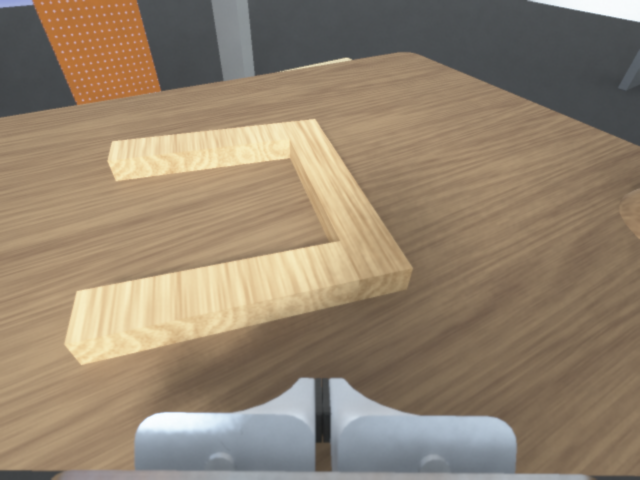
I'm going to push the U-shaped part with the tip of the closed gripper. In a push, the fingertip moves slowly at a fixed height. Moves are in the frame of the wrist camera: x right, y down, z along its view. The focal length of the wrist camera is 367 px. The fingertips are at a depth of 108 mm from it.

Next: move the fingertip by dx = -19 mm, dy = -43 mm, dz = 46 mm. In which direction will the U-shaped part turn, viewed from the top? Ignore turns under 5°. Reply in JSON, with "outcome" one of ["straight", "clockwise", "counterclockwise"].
{"outcome": "straight"}
